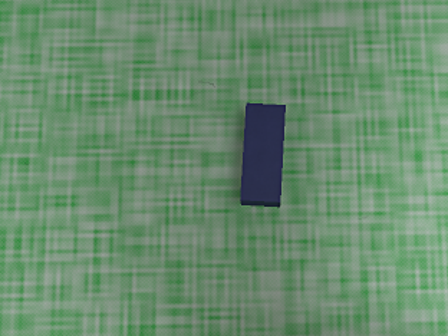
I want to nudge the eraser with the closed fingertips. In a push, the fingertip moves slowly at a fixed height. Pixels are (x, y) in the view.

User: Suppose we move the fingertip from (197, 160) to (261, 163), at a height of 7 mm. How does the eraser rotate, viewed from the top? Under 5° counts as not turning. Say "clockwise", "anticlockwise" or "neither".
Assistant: anticlockwise
